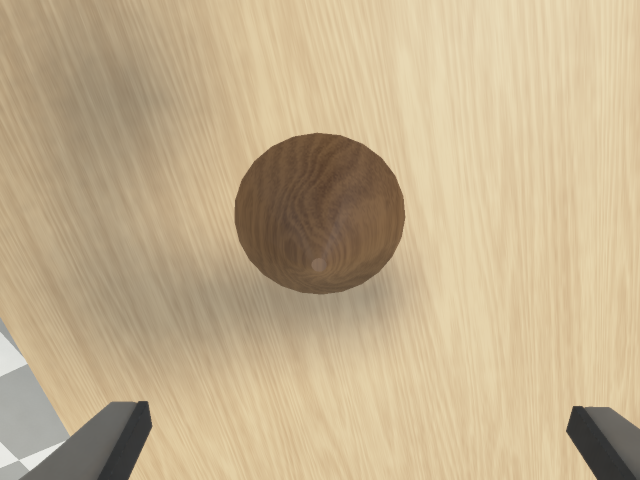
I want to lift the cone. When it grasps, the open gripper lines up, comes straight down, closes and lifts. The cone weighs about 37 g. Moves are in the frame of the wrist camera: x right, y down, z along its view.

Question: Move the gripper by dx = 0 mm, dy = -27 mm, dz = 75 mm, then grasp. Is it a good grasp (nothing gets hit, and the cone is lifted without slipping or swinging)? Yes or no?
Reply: No
